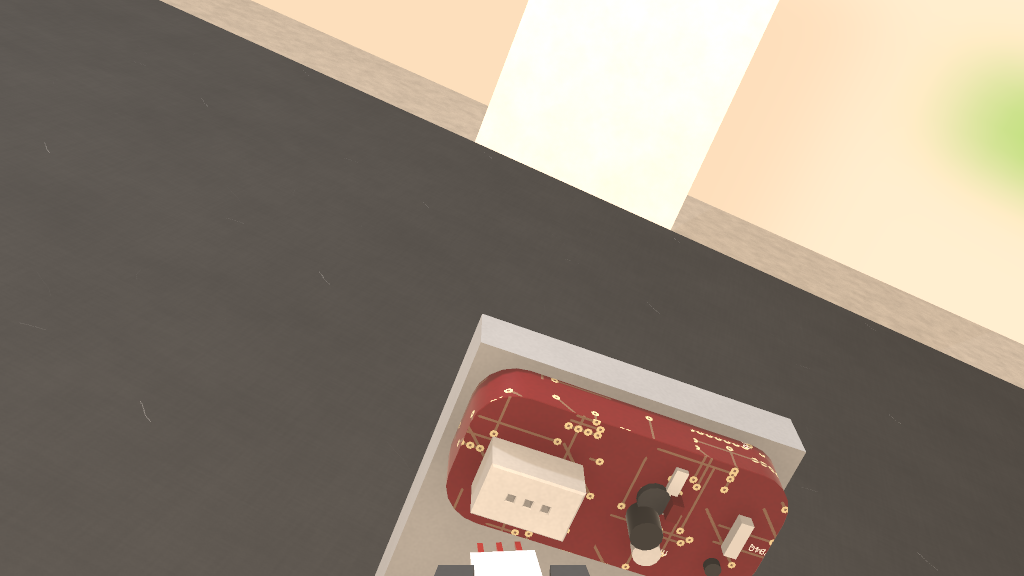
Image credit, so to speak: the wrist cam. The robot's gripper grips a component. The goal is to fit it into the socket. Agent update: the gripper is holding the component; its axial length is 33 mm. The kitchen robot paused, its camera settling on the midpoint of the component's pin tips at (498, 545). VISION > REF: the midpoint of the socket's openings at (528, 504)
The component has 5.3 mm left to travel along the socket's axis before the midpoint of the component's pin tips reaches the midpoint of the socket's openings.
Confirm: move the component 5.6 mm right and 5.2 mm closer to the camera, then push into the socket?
Not yet. Swing the component's back end 5 degrees left and 17 degrees farther from the camera, pivoting on its tip. Twist it 21 degrees clockwise, as seen from its back end. Then make that move, and push it straight in.
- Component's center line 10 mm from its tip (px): (502, 565)
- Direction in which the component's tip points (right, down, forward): [-0.09, -0.12, 0.99]
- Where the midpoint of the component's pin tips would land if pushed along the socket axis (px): (498, 527)
